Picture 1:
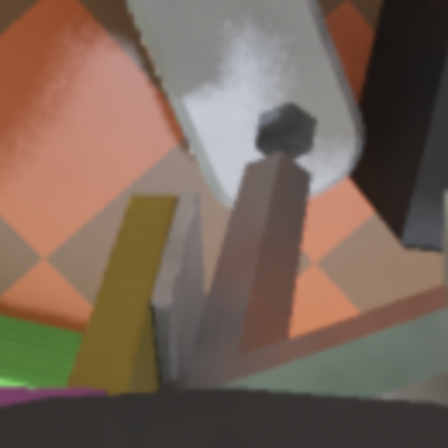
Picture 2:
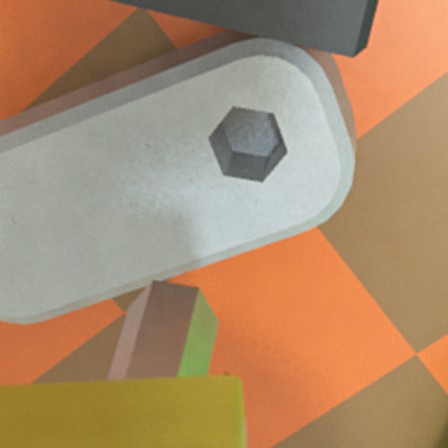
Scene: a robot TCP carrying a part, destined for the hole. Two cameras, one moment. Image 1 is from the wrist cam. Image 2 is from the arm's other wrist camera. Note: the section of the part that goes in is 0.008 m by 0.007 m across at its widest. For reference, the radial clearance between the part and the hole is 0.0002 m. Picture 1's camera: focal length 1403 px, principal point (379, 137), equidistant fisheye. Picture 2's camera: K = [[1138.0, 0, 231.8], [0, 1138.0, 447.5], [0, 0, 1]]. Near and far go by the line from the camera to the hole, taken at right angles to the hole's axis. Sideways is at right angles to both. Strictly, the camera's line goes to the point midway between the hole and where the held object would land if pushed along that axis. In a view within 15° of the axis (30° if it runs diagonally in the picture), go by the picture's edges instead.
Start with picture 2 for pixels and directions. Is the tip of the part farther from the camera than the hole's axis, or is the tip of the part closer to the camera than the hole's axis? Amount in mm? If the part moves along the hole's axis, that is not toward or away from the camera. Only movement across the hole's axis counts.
8.2 mm farther
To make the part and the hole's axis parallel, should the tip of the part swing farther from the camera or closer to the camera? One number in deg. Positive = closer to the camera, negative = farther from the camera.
-16
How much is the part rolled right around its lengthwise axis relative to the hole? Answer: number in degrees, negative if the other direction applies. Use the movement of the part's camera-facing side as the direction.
-1
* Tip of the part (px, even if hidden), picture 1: (276, 185)
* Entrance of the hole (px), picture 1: (285, 133)
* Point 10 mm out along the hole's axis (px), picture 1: (305, 160)
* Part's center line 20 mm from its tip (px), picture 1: (261, 257)
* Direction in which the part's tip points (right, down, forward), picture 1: [0.00, -0.29, 0.96]
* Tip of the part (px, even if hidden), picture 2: (174, 310)
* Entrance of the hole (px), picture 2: (248, 144)
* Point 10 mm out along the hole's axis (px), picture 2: (237, 172)
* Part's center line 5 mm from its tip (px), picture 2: (165, 348)
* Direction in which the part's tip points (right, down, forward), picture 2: [0.13, -0.73, 0.67]
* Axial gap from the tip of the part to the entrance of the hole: 27.2 mm
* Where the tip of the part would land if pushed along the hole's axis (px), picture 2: (213, 211)
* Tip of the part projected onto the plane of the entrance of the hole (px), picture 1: (227, 108)
